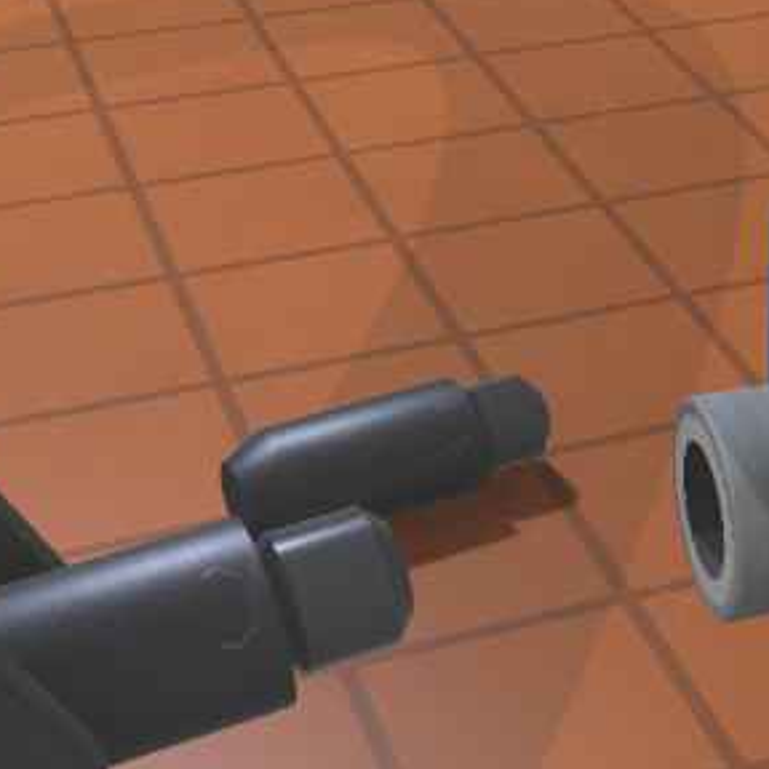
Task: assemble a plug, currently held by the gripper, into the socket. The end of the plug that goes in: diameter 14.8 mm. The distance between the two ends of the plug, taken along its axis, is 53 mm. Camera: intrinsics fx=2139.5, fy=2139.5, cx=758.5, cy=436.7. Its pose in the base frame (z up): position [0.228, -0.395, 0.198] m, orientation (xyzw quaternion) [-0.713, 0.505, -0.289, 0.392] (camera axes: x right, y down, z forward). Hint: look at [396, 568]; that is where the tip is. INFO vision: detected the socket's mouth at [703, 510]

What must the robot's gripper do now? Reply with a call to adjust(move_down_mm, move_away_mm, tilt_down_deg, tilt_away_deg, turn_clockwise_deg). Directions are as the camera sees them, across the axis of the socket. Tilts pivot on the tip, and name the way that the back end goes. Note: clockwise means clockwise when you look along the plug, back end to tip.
adjust(-0.6, 1.0, -8, 5, 0)
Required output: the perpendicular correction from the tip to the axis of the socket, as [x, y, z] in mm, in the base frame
[1.0, 0.7, -0.1]
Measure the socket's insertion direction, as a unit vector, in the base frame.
[0.61, -0.80, 0.00]
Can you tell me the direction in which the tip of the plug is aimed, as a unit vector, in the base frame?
[0.72, -0.69, 0.06]
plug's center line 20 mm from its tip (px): [204, 629]
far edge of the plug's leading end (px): [387, 571]
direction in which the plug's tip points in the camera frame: [0.89, -0.28, 0.36]
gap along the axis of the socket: 33 mm
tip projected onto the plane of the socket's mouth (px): [706, 515]
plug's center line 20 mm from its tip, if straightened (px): [197, 603]
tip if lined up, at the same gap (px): [394, 563]
